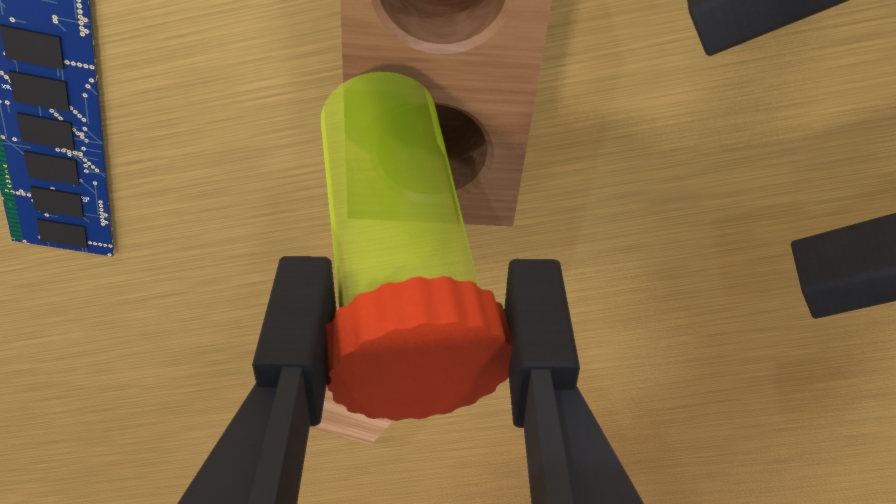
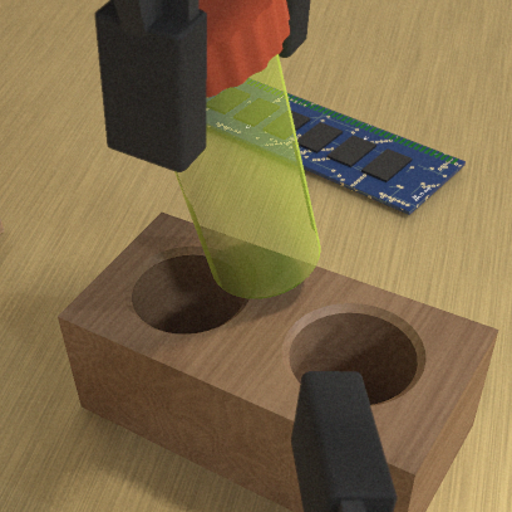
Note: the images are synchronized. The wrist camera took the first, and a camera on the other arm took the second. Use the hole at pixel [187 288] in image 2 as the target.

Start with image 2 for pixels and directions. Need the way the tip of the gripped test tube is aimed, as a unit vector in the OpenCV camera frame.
[0.30, 0.58, 0.76]
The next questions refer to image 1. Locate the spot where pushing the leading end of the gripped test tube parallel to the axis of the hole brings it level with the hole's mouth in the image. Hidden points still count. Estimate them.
(379, 103)
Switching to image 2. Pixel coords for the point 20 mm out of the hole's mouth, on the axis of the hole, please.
(181, 223)
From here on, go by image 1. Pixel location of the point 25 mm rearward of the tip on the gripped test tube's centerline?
(391, 193)
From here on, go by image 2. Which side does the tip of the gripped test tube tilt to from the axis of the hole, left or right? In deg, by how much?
11° right
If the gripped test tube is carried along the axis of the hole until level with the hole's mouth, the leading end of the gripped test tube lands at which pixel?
(265, 274)
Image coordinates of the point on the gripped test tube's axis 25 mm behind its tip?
(243, 182)
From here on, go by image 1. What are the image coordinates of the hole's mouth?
(431, 155)
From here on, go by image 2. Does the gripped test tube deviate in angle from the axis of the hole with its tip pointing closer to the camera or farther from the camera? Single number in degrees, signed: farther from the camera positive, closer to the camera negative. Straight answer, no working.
+5
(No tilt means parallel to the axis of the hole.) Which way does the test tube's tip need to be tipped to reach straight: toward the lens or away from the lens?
Toward the lens, by 5°.
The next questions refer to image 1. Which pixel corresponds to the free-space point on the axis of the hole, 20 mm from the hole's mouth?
(430, 207)
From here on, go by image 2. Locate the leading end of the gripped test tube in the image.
(265, 258)
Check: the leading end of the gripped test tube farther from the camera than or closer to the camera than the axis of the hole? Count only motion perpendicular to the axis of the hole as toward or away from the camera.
Farther
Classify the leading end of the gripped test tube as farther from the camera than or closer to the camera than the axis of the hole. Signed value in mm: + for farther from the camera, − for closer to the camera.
+3.0
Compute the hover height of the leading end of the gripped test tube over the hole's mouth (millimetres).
5.2
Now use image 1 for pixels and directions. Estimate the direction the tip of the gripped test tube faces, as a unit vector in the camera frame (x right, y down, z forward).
[-0.17, -0.77, 0.62]
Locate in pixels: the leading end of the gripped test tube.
(378, 116)
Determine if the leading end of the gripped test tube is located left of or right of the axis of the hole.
Left
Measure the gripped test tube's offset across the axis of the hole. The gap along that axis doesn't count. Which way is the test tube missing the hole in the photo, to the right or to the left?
It's missing it to the left.
